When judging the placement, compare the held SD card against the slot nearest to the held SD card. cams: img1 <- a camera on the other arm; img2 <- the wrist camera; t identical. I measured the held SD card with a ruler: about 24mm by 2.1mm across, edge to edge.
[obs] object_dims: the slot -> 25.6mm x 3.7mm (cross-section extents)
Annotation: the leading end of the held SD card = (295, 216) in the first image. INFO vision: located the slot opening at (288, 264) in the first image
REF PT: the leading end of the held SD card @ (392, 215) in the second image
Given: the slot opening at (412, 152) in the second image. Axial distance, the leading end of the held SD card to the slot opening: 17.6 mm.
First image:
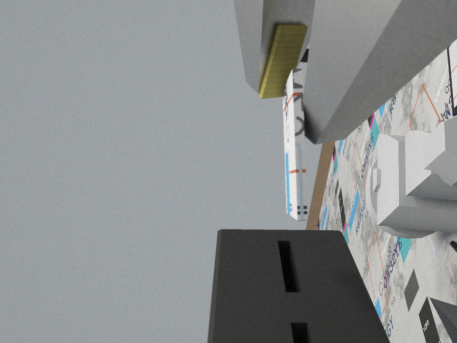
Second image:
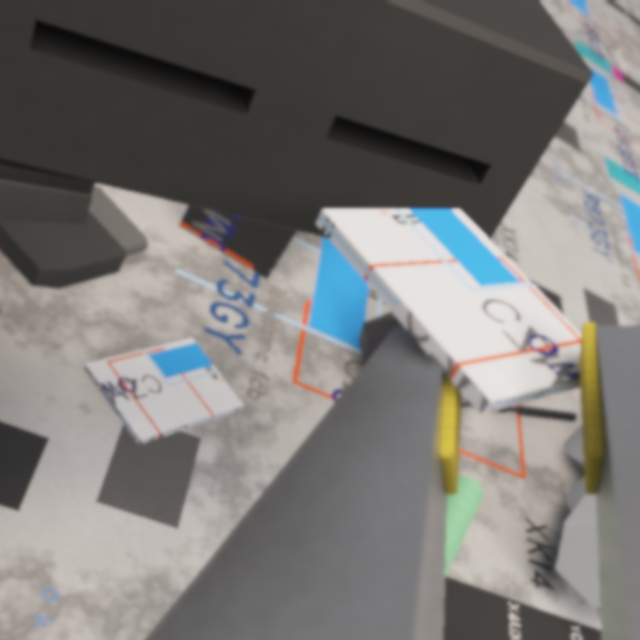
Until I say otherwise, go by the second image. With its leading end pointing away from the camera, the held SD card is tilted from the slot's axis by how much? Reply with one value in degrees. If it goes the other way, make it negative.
-14

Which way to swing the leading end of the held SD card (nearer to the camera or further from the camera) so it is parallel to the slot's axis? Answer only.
further

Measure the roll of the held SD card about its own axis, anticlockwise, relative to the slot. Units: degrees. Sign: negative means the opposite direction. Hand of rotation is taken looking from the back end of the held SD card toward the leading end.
0

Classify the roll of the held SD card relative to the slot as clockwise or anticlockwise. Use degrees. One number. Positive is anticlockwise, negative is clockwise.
0

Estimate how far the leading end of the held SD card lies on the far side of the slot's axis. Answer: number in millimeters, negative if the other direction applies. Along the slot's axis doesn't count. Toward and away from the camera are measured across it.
-5.7

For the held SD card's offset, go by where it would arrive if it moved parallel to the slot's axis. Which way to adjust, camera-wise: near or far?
Far.

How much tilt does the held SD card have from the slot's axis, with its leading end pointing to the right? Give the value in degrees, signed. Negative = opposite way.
-17

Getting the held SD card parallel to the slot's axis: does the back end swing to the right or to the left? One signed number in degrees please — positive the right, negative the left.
-17

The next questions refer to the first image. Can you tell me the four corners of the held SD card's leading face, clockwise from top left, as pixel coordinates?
(286, 213), (294, 213), (307, 220), (297, 221)

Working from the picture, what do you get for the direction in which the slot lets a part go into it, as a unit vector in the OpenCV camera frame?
[0.00, 0.94, 0.34]

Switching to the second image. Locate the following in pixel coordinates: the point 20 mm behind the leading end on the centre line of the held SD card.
(488, 320)

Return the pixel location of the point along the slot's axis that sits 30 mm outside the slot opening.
(476, 290)

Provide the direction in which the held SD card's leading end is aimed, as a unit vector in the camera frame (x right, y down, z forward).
[-0.60, -0.70, 0.38]

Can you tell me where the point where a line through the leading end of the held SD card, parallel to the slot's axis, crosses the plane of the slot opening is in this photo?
(360, 137)

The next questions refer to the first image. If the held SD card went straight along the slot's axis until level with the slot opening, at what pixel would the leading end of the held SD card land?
(292, 281)

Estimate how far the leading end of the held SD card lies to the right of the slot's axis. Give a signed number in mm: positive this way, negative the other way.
+1.3

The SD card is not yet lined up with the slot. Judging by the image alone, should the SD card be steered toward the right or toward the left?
Toward the left
